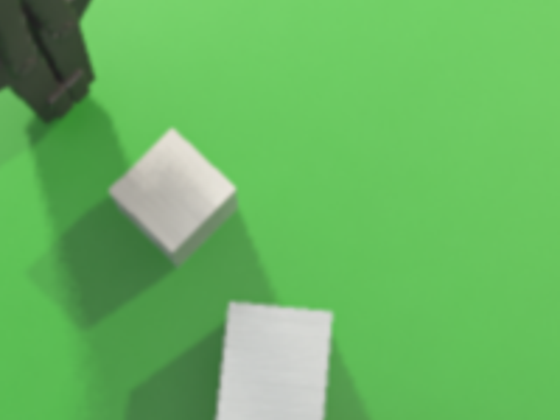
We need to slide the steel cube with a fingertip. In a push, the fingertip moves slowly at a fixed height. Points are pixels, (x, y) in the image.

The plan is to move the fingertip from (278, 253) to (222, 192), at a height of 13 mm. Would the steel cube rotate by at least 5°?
Yes
